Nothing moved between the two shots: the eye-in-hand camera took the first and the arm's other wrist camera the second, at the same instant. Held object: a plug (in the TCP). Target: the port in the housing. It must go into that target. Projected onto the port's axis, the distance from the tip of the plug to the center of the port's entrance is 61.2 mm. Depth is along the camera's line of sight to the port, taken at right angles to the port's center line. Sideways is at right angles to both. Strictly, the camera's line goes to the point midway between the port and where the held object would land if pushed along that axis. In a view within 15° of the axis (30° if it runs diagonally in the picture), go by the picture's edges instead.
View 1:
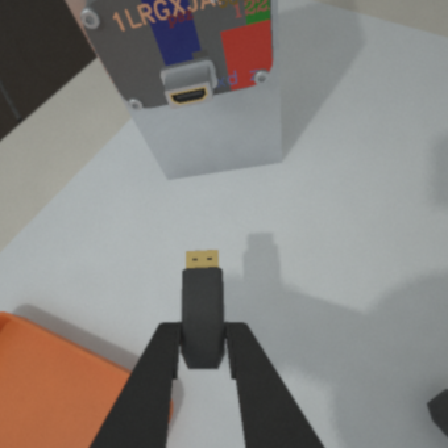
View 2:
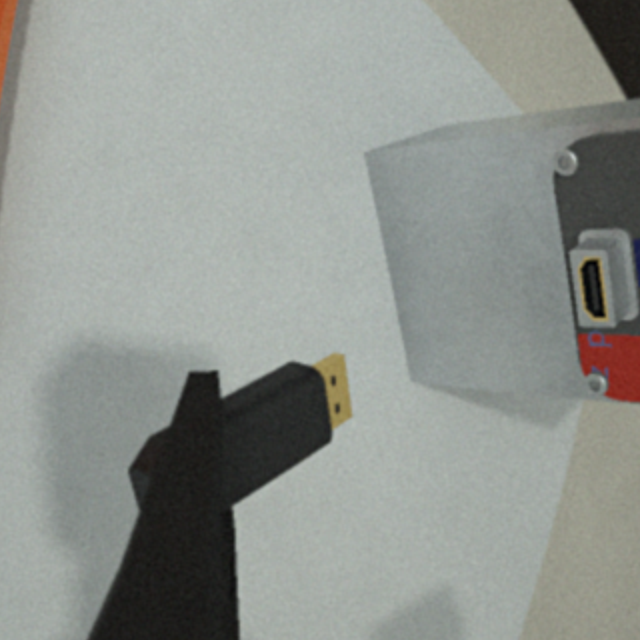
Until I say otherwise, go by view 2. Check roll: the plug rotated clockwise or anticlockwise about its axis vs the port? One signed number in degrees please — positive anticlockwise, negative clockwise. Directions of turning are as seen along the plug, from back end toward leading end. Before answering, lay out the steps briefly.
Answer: Across its leading end, its midline runs from (336, 352) to (345, 413)
Matched to the port, that would run from (334, 351) to (348, 414)
So it's rolled about 6° clockwise
Answer: -6
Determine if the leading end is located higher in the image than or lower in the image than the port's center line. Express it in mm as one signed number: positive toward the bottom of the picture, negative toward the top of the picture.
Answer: -15.3
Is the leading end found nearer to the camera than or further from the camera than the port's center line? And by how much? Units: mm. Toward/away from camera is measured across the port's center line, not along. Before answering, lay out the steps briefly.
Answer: View 2: leading end at (341, 383), port at (592, 289)
View 1: leading end at (202, 252), port at (189, 96)
Let g be the gap along the axis, d the offset away from view 2's camera, and s the offset downward in view 2
s ≈ -15.3 mm
In view 2 it looks 50.2 mm out along the axis: 0.52 g + 0.85 d + 0.07 s = 50.2
In view 1 it looks 6.7 mm across the axis (right is positive): 0.74 d + 0.67 s = 6.7
Solving: g = 61.2 mm, d = 22.9 mm
Answer: 22.9 mm further
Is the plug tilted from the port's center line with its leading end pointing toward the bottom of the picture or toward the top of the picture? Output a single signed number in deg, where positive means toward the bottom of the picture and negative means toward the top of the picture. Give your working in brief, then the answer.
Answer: Leading end at (341, 383)
30 mm back along its center line: (230, 449)
If it were straight, that would be at (230, 449)
The difference has a component of 0.0 px toward the top of the picture
At about 5.57 px/mm, that's 0.0 / 5.57 = 0.0 mm
Its back end leans asin(0.0 / 30) = 0° that way
Answer: 0
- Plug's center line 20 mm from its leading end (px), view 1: (202, 296)
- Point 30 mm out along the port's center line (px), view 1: (188, 152)
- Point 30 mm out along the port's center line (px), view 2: (535, 337)
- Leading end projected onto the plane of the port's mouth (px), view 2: (495, 284)
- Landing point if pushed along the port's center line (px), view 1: (201, 140)
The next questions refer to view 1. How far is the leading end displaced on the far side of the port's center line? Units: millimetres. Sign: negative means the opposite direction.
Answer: +26.8
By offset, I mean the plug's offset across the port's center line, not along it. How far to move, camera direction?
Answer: 26.8 mm toward the camera.
